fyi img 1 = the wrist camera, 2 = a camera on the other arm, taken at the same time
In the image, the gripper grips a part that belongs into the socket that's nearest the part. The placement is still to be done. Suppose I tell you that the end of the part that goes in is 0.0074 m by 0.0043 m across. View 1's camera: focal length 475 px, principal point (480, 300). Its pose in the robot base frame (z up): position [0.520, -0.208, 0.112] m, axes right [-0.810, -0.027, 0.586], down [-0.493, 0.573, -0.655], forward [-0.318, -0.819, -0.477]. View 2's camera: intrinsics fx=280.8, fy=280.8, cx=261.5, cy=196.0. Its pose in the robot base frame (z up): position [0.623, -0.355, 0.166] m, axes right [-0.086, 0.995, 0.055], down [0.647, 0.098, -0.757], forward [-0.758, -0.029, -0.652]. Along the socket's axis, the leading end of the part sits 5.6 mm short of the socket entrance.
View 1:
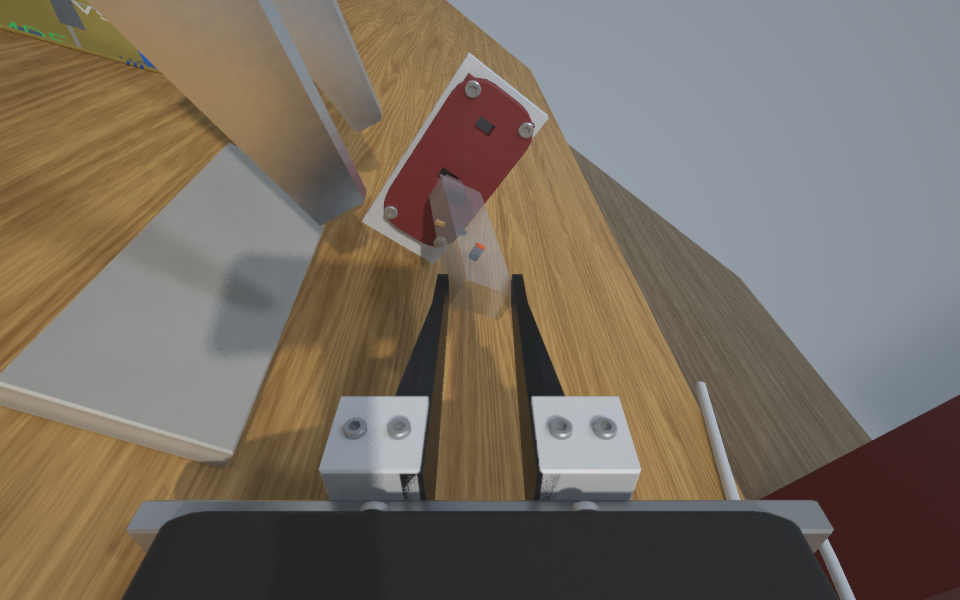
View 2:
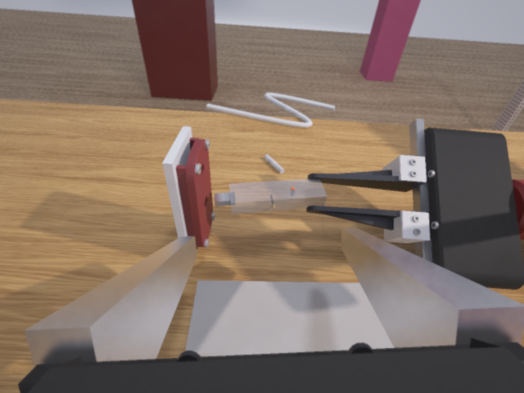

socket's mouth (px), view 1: (447, 178)
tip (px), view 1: (451, 181)
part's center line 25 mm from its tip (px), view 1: (460, 215)
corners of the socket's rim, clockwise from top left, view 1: (442, 167), (459, 178), (452, 188), (436, 177)
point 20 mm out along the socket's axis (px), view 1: (445, 198)
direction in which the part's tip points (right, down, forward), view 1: [-0.18, -0.67, 0.72]
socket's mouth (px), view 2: (205, 202)
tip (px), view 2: (214, 199)
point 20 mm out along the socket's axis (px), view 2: (237, 204)
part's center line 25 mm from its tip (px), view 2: (253, 197)
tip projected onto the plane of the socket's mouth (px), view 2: (205, 199)
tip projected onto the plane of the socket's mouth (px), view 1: (452, 176)

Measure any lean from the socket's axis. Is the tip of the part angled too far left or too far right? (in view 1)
Too far left

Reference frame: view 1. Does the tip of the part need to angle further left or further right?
Further right

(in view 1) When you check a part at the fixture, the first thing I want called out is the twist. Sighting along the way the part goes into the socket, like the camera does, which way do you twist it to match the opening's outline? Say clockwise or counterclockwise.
clockwise

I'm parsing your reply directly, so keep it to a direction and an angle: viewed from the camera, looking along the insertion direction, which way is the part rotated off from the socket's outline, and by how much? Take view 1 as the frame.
counterclockwise 5.0°

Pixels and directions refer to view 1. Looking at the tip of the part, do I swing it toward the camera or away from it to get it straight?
Away

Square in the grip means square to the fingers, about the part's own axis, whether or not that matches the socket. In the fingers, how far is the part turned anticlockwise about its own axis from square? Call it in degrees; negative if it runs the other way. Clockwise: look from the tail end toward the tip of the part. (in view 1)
-31.4

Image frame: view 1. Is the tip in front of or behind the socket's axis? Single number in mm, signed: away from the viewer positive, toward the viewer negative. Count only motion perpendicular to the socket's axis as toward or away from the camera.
-0.9

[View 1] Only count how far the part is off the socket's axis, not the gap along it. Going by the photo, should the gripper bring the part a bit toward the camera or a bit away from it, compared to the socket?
A bit away from the camera, 0.9 mm.
